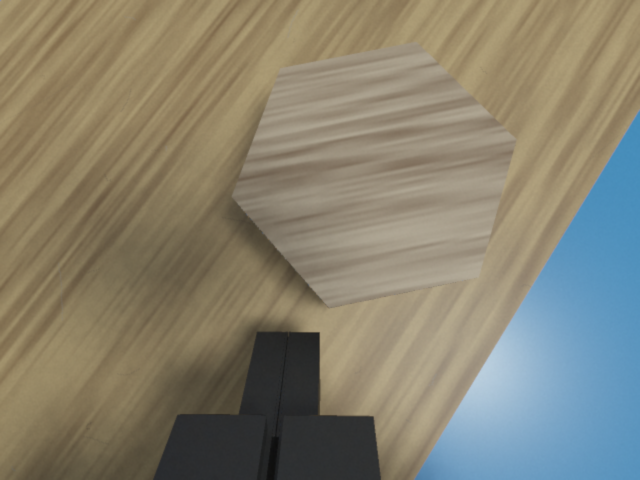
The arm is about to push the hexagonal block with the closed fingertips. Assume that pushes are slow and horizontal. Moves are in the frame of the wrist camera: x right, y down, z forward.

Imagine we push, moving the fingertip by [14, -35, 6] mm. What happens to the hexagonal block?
It slides along with almost no turn.

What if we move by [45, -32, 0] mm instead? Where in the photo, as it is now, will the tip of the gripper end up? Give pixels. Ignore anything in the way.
[452, 248]

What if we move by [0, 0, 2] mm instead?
[290, 362]
